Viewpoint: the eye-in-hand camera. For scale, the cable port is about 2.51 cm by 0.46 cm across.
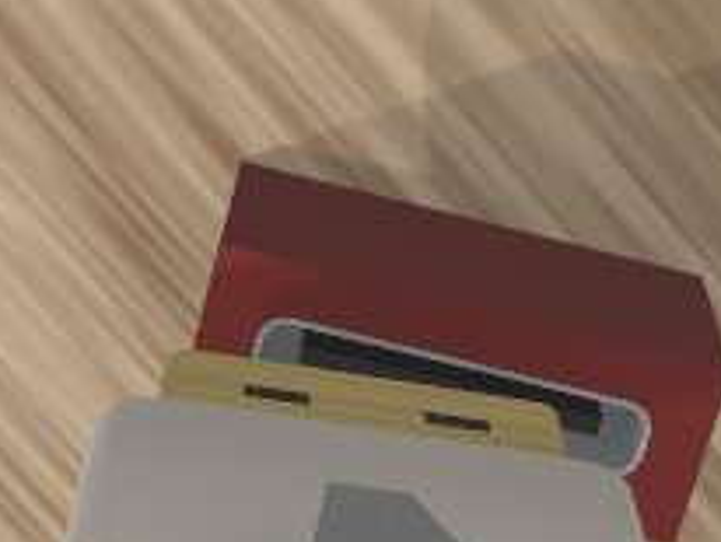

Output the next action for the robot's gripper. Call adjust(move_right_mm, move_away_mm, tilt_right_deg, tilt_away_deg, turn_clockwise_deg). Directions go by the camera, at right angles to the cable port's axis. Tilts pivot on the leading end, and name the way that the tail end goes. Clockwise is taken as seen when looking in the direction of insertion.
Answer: adjust(5.7, 0.8, -3, 0, 4)
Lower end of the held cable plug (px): (360, 405)
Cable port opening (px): (450, 397)
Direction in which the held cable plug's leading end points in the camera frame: [-0.02, -0.24, 0.97]
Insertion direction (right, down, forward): [0.03, -0.24, 0.97]
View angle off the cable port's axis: 29°
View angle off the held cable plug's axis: 29°
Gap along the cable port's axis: 2.9 mm
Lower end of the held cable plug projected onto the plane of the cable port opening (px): (361, 382)
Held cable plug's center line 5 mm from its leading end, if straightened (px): (356, 447)
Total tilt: 3°
